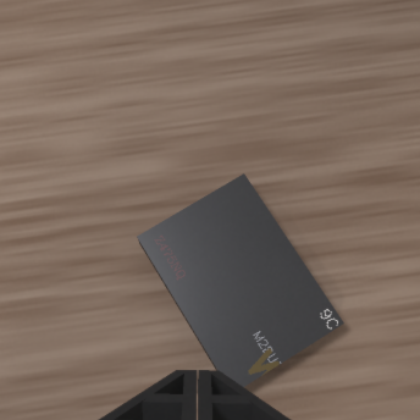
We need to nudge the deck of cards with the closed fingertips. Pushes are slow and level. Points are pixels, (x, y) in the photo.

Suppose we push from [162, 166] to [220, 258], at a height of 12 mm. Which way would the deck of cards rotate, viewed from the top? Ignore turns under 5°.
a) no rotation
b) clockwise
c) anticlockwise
a

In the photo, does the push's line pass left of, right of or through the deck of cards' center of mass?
Through it
